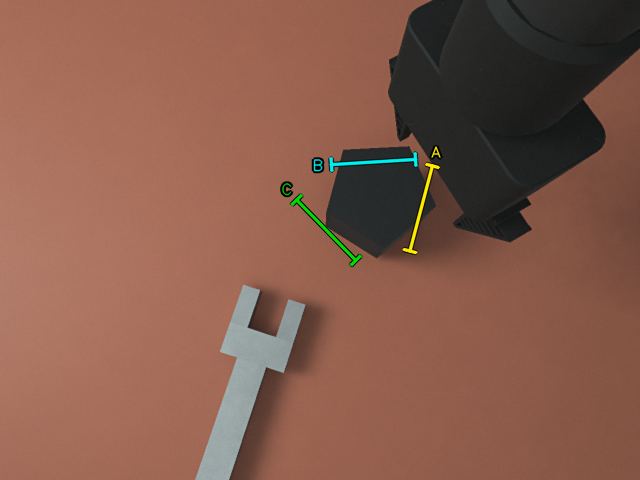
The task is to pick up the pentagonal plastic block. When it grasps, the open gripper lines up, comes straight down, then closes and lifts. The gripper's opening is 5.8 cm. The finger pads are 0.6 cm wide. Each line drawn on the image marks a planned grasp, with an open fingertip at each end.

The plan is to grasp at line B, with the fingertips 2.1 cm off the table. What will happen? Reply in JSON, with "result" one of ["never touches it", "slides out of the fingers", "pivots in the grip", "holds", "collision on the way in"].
{"result": "holds"}

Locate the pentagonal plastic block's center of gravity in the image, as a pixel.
(376, 200)
